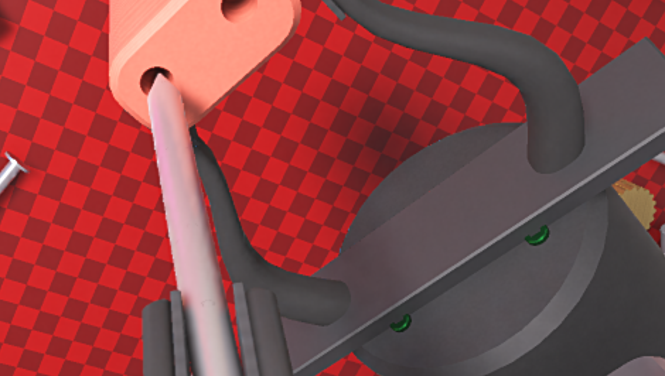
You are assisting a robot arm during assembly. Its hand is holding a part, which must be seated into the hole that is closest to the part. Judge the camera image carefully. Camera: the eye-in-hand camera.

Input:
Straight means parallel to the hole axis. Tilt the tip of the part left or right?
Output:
Right
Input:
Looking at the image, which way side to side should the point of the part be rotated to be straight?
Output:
Right
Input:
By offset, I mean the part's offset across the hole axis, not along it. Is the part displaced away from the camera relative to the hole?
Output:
No
